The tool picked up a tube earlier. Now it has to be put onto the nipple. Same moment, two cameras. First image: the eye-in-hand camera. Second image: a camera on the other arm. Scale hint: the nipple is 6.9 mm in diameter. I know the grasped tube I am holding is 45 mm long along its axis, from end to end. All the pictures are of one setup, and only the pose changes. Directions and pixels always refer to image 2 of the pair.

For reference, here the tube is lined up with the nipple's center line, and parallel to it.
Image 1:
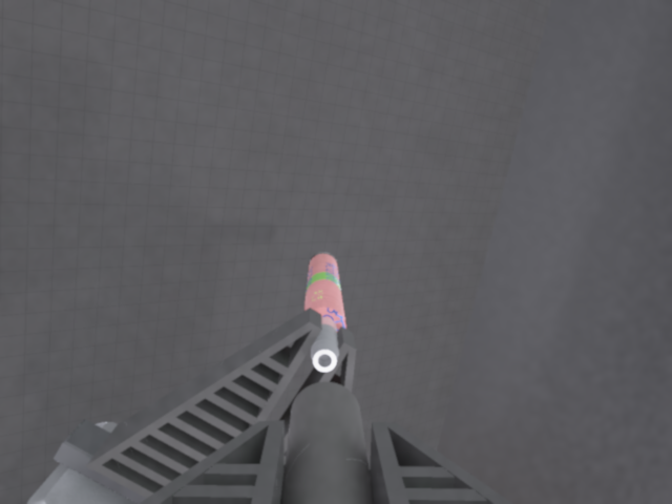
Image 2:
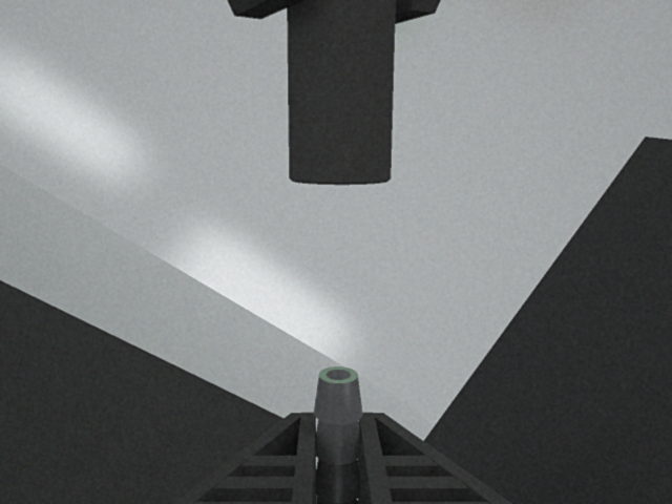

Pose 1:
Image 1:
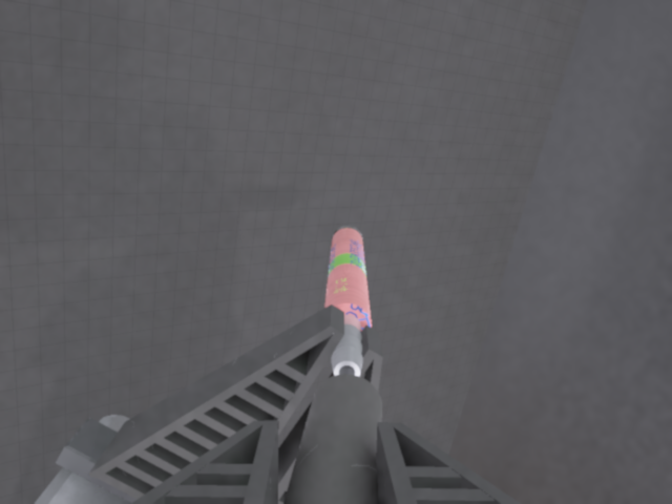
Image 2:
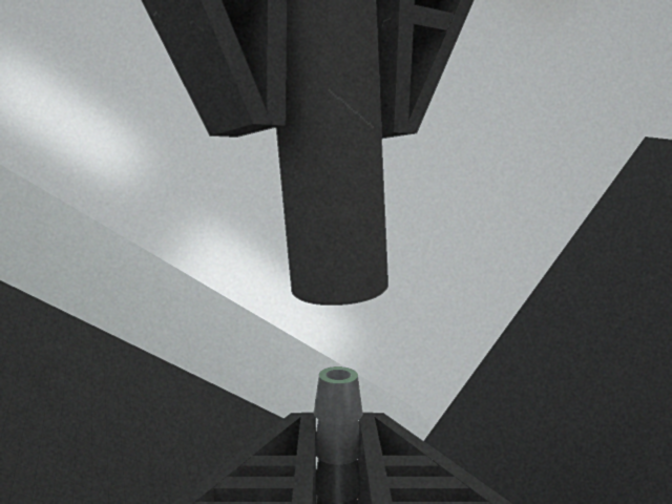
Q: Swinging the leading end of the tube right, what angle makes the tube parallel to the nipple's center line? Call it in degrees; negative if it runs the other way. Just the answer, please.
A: -4
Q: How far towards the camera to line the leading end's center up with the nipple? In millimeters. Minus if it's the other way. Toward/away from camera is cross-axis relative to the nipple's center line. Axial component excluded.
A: 0.0
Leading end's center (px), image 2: [339, 289]

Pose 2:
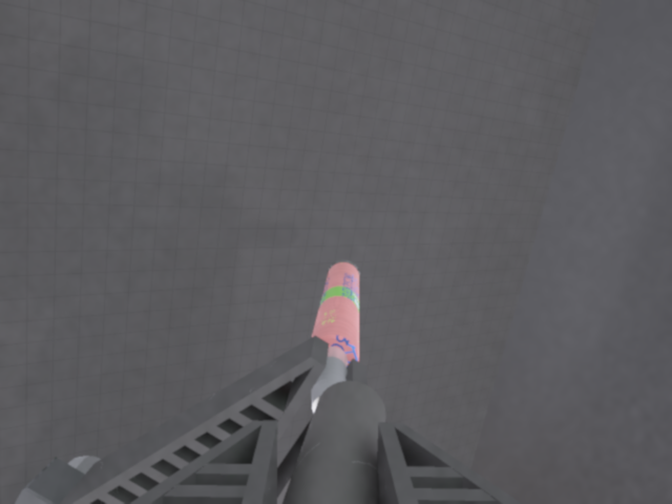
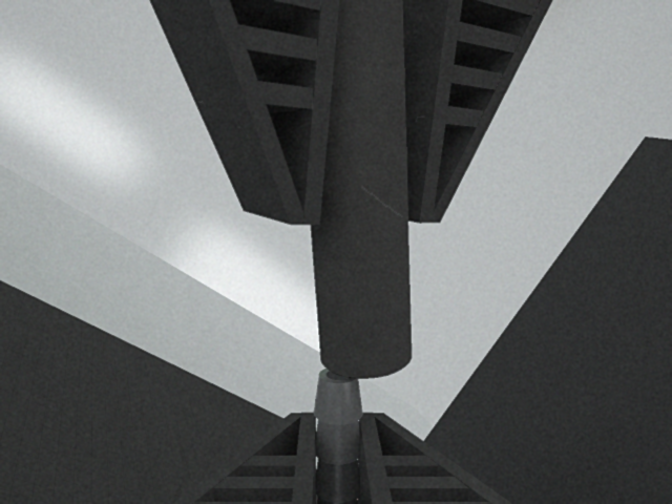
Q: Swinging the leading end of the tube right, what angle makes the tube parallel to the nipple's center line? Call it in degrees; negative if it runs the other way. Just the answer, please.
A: -4
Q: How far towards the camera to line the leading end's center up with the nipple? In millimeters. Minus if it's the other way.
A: 2.6
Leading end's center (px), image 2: [365, 357]
